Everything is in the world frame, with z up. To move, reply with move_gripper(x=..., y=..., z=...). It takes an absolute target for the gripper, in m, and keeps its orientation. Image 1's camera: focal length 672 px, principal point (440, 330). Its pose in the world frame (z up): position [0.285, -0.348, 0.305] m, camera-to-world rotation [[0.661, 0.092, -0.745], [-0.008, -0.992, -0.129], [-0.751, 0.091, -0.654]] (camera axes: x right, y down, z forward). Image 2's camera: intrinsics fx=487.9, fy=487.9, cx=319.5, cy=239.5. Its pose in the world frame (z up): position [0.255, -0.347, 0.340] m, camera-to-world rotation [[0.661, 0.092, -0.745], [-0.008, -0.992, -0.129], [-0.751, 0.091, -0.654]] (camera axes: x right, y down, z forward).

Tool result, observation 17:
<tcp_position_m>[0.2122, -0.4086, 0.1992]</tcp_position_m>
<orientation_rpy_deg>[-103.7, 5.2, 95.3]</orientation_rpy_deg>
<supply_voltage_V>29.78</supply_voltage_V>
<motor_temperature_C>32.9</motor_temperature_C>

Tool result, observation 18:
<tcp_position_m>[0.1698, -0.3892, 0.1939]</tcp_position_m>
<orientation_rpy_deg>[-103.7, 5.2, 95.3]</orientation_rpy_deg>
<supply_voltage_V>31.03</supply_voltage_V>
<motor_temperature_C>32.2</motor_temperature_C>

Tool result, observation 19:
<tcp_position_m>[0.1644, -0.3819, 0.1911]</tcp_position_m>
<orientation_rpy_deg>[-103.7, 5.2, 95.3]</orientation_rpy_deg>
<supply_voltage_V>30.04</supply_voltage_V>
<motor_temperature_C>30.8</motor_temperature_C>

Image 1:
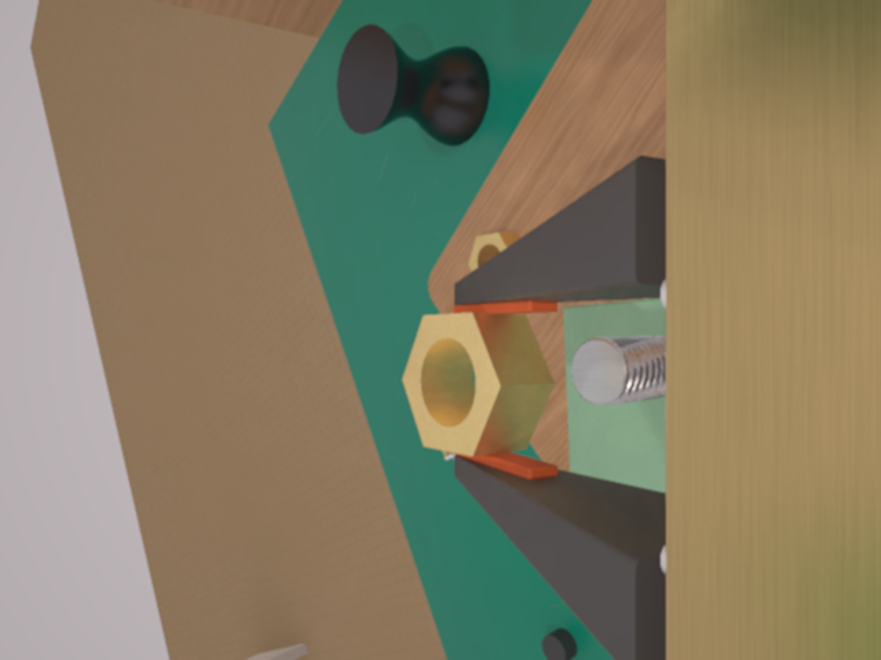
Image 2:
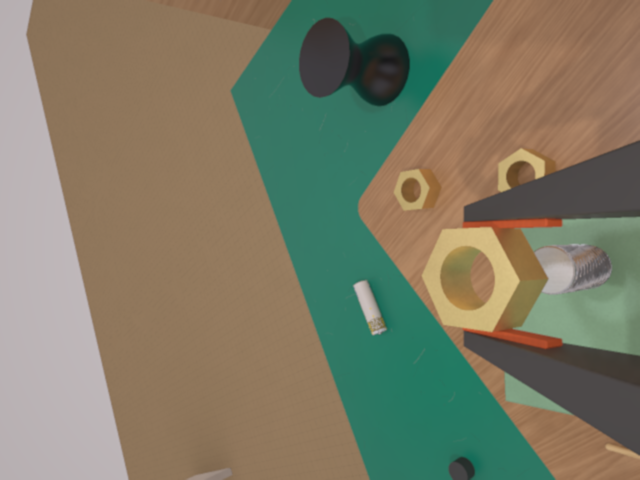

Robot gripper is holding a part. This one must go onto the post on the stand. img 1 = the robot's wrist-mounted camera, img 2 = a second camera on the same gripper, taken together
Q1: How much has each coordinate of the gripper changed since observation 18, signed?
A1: [-0.0054, 0.0073, -0.0028]

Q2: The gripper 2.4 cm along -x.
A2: move_gripper(x=0.1404, y=-0.3819, z=0.1911)
